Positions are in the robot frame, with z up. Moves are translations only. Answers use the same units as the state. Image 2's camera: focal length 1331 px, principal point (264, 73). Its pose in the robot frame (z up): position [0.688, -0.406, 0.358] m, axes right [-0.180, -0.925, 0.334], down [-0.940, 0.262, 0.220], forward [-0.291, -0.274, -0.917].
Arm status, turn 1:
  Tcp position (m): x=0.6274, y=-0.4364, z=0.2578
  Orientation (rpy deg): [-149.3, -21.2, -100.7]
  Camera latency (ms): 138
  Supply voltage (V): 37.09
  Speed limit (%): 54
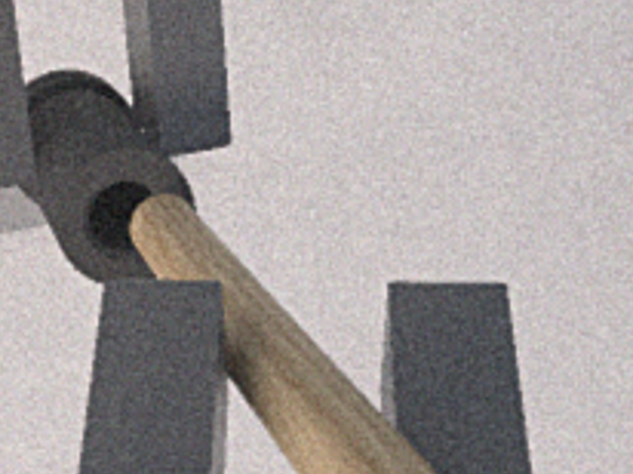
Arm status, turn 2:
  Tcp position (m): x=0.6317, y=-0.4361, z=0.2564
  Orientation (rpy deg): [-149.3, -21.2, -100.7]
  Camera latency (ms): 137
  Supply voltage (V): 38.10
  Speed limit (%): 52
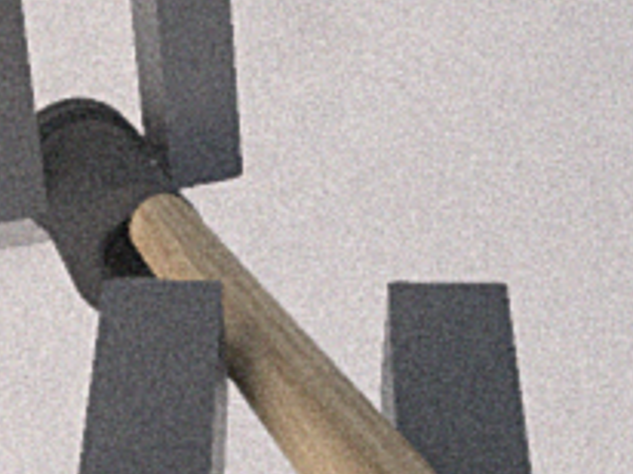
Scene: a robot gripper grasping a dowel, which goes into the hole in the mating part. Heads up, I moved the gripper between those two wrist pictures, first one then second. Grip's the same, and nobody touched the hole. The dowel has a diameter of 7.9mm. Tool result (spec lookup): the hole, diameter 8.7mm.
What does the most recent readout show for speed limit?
52%

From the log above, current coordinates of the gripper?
x=0.6317, y=-0.4361, z=0.2564

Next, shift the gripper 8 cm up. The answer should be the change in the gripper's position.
x=0.0000, y=0.0000, z=0.0800

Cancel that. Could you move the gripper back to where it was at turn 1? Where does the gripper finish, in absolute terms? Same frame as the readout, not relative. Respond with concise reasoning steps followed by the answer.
Now at x=0.6317, y=-0.4361, z=0.2564
Move by x=-0.0043, y=-0.0003, z=0.0014
x: 0.6317 - 0.0043 = 0.6274
y: -0.4361 - 0.0003 = -0.4364
z: 0.2564 + 0.0014 = 0.2578
So: x=0.6274, y=-0.4364, z=0.2578
